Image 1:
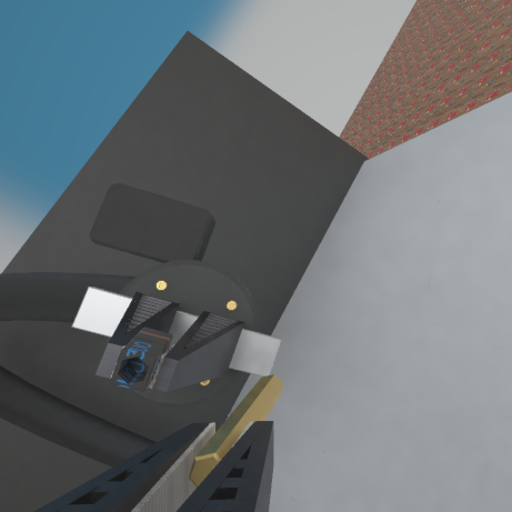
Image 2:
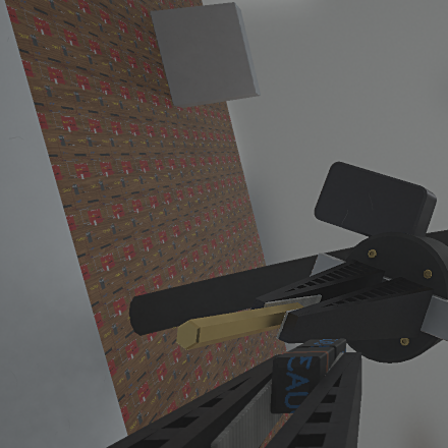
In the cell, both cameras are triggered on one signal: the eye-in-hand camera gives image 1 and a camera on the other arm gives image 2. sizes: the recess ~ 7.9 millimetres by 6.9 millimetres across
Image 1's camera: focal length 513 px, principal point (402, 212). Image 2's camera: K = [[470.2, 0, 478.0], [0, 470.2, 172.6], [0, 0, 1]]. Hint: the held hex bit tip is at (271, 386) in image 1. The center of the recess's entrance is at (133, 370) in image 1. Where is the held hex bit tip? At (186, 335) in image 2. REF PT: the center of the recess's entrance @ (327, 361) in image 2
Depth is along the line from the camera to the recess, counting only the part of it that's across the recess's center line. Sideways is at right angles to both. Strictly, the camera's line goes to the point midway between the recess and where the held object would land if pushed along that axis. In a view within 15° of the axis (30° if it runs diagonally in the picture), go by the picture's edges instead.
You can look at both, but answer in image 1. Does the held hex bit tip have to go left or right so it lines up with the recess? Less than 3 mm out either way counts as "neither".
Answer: Left
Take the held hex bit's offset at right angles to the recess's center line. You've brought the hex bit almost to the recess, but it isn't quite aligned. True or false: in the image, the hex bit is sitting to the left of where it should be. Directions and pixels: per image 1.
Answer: False
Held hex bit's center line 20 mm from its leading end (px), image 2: (239, 324)
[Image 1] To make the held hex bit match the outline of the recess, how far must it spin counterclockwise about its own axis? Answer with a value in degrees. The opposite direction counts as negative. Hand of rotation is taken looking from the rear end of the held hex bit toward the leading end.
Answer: -1.2
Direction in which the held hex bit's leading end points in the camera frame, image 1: [-0.03, 0.03, 1.00]
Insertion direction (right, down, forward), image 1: [-0.23, -0.03, 0.97]
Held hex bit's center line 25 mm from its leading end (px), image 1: (247, 419)
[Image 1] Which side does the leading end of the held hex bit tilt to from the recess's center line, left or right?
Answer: Right
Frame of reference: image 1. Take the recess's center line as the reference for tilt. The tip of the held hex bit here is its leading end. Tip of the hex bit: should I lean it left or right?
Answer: Left.
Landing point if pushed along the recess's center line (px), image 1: (271, 381)
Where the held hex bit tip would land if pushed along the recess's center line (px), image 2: (177, 337)
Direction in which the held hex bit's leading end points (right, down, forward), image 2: [-0.17, -0.18, -0.97]
